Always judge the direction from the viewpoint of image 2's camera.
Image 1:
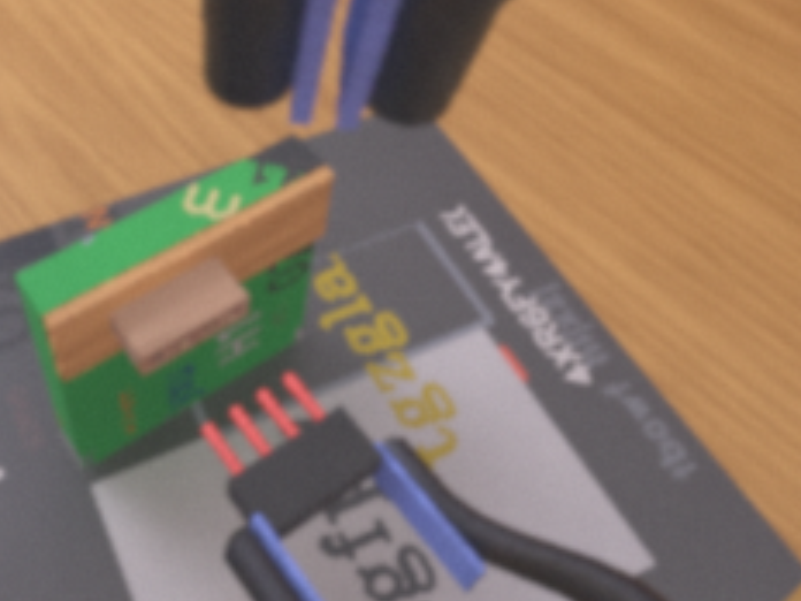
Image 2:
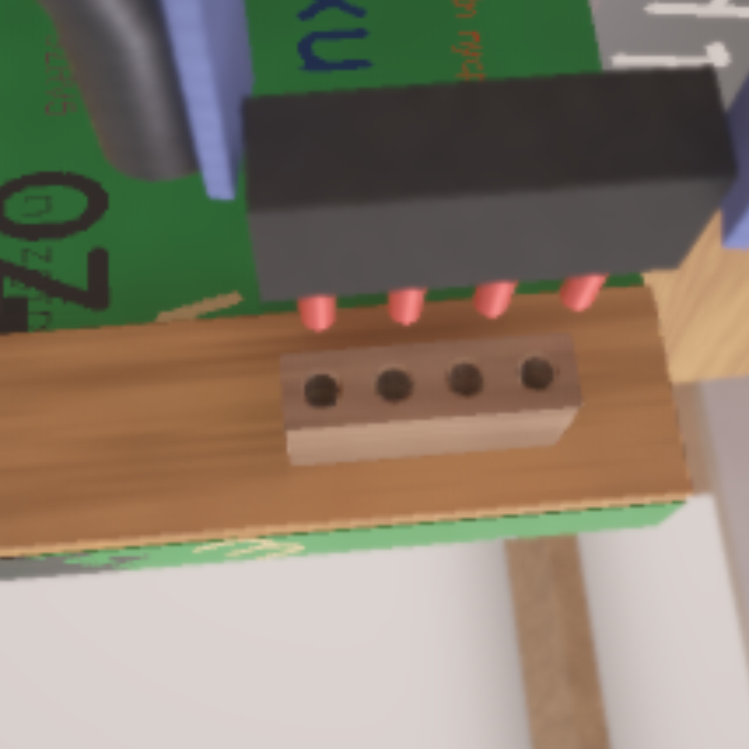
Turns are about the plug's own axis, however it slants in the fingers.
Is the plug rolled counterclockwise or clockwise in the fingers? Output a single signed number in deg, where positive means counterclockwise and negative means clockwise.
11
